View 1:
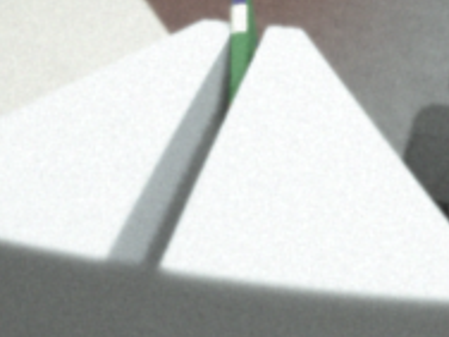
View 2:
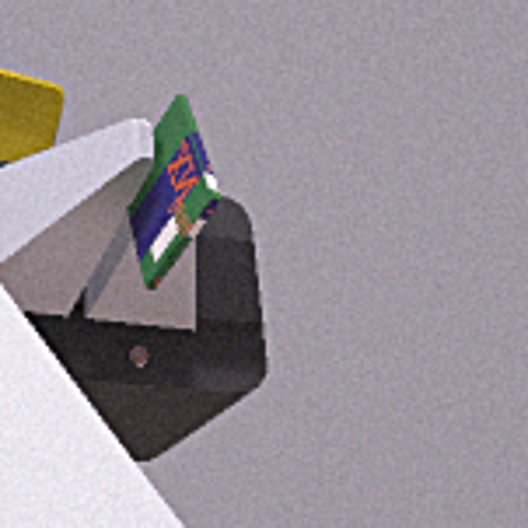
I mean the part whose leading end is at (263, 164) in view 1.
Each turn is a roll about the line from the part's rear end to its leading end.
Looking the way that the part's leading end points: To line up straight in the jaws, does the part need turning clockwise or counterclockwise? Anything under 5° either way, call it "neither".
Clockwise
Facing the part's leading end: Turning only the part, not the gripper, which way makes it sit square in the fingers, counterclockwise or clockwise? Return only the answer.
Counterclockwise
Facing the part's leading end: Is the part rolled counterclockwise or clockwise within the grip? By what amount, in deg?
Clockwise, 10°
